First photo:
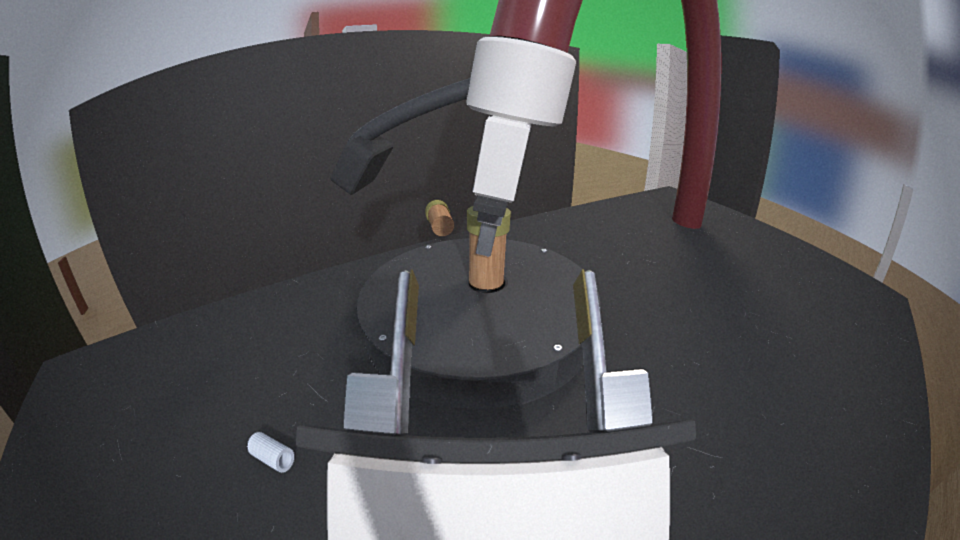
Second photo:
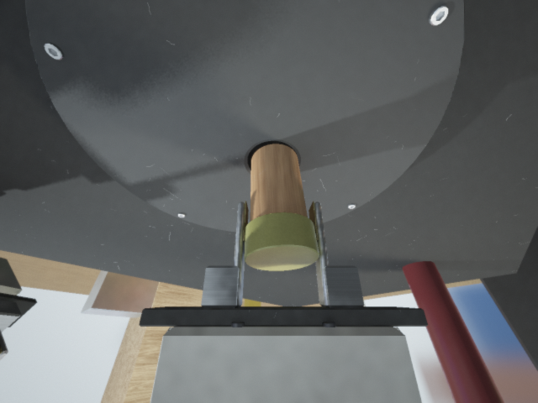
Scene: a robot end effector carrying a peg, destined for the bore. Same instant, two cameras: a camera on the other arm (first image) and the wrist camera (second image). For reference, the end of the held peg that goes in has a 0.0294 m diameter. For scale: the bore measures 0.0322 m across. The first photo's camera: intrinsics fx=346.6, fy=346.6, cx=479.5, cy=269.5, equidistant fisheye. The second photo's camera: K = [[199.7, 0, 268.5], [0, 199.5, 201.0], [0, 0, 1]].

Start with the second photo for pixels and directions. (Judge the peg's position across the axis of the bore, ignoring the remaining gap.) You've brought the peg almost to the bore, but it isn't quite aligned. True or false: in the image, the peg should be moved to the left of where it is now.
True
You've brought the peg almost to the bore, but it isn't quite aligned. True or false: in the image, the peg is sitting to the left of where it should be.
False
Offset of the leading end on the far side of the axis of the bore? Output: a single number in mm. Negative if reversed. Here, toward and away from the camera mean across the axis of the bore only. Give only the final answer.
-0.8
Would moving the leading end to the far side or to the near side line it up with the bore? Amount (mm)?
Far side, 0.8 mm
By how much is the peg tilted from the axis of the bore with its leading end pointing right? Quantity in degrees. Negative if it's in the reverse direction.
-1
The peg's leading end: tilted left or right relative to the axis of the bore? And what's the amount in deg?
Left, 1°
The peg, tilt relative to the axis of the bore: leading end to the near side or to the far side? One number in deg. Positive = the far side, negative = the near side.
-2
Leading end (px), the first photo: (486, 280)
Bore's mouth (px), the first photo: (487, 281)
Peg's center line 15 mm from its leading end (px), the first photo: (486, 264)
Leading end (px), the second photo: (274, 162)
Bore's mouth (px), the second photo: (272, 162)
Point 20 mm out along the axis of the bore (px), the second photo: (273, 186)
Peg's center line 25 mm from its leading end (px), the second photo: (276, 194)
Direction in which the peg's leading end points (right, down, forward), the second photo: [-0.04, -0.82, 0.57]
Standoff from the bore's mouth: 0.7 mm
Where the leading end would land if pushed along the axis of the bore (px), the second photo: (274, 161)
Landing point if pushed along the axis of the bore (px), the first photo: (486, 281)
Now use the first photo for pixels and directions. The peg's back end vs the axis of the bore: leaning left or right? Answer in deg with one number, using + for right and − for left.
2
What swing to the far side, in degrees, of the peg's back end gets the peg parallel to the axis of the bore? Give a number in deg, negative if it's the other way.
-1
